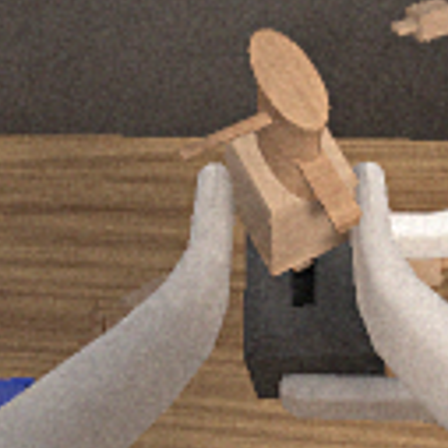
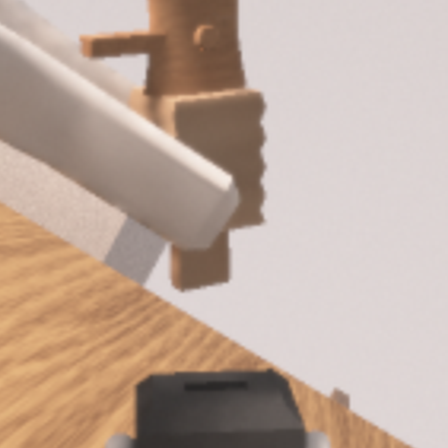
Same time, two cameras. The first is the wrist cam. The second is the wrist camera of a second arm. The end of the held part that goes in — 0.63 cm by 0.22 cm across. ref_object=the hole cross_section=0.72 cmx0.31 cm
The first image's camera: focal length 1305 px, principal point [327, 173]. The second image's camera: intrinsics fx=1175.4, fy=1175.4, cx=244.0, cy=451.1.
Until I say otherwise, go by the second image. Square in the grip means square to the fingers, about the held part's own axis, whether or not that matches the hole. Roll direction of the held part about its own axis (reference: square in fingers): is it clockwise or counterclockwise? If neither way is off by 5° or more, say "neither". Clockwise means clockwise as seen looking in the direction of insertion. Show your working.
Across its leading end, its midline runs from [175, 289] to [224, 279]
Square in the fingers, that would run from [172, 285] to [228, 283]
So it's rolled about 27° counterclockwise
Final answer: counterclockwise
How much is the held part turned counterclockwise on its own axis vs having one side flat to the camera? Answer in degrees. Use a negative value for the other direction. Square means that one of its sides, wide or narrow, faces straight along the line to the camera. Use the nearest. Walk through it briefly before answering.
Across its leading end, its midline runs from [175, 289] to [224, 279]
Square to the camera, that would run from [172, 285] to [228, 283]
So it's rolled about 29° counterclockwise
Final answer: +29
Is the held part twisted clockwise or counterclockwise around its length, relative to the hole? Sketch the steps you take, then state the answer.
Across its leading end, its midline runs from [175, 289] to [224, 279]
Matched to the hole, that would run from [172, 285] to [228, 283]
So it's rolled about 27° counterclockwise
Final answer: counterclockwise
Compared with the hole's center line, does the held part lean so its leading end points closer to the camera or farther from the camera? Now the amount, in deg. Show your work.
If it were straight, the held part would be seen about 76° from end-on
It's seen about 71° from end-on
Its rear end leans 76 - 71 = 5° closer to the camera, so its leading end points farther from the camera
Final answer: farther, 5°
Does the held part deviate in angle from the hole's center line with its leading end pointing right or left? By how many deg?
0°
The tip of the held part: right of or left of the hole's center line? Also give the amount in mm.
left, 1.4 mm
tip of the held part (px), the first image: [291, 246]
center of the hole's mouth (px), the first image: [303, 278]
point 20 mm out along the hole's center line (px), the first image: [287, 201]
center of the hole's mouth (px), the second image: [215, 386]
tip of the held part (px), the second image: [200, 284]
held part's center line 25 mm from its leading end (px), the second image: [194, 48]
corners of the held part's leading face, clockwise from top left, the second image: [171, 286], [220, 276], [229, 282], [180, 292]
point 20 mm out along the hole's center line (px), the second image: [211, 210]
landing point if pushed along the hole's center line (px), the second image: [203, 385]
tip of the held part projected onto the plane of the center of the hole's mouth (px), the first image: [300, 289]
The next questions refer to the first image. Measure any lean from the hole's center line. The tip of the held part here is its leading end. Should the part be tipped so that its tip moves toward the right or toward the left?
Its tip should move toward the right.
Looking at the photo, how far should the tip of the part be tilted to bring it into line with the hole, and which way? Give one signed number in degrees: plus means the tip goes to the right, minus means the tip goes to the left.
5°
